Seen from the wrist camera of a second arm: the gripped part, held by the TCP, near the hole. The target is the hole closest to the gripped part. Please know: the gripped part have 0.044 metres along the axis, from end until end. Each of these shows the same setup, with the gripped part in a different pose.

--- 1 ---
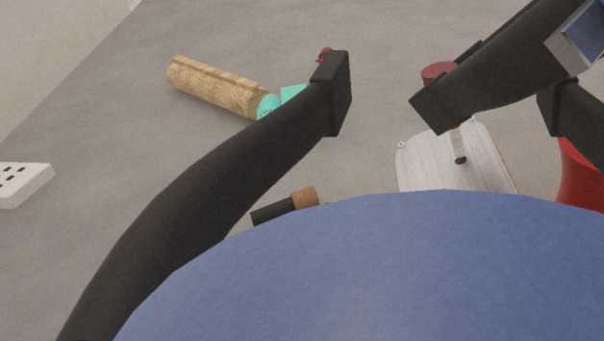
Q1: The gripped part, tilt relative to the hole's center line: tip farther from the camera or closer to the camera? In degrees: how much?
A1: closer, 4°

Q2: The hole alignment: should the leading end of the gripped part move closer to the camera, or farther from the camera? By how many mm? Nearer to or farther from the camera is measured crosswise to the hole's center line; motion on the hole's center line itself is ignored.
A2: closer, 1.7 mm

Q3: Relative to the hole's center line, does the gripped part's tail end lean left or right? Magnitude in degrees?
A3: right, 6°

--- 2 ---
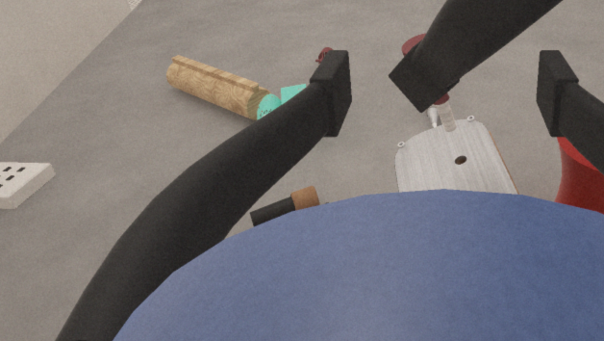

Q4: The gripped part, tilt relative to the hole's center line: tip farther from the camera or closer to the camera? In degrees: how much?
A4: farther, 1°

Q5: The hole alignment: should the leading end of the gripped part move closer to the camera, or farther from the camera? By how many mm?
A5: farther, 0.8 mm

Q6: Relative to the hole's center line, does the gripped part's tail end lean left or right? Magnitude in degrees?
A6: right, 1°

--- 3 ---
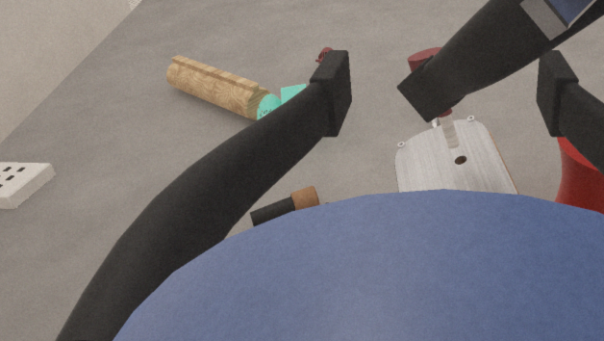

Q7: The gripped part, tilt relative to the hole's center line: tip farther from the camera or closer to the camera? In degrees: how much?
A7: closer, 13°

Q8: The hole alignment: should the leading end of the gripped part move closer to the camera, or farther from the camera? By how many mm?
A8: farther, 2.8 mm

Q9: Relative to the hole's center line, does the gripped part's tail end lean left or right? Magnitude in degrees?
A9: right, 4°

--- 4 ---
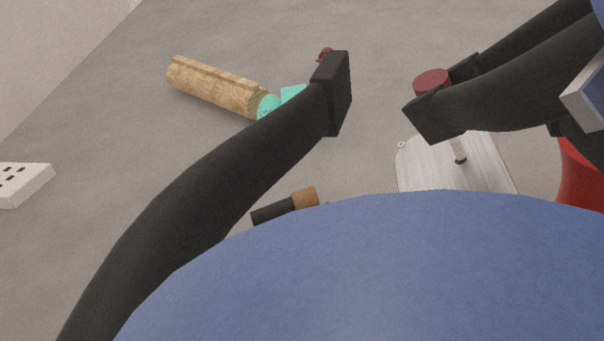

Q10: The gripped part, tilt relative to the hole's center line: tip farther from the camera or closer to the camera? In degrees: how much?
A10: farther, 1°

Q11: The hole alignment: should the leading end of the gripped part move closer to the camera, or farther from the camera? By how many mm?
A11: closer, 1.7 mm

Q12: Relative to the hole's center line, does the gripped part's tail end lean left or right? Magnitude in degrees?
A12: left, 1°

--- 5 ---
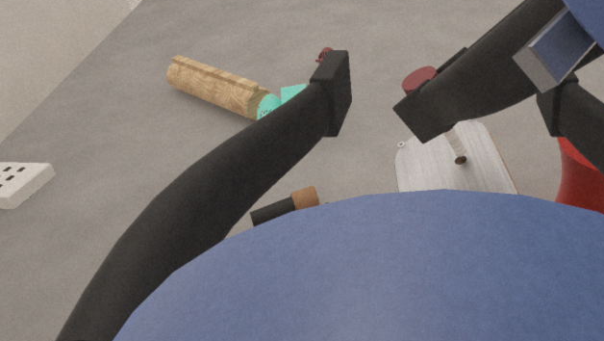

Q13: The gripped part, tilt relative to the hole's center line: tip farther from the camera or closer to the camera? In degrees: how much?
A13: closer, 2°

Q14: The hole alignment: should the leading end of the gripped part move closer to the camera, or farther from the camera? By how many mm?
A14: closer, 1.1 mm

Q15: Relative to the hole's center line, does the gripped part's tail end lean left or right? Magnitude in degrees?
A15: left, 7°

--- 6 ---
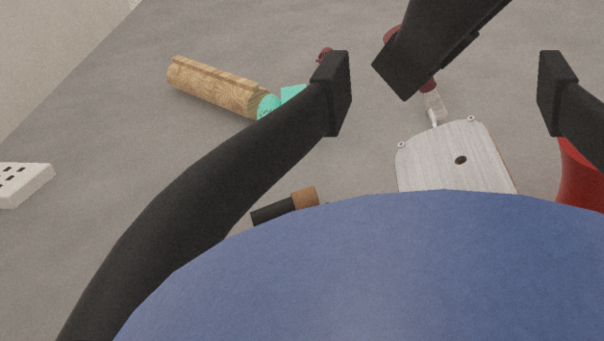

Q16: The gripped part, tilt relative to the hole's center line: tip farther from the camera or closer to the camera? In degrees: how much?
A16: farther, 1°

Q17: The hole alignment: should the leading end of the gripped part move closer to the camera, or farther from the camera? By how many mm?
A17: closer, 1.0 mm

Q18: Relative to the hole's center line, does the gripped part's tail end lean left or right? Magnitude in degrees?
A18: left, 4°
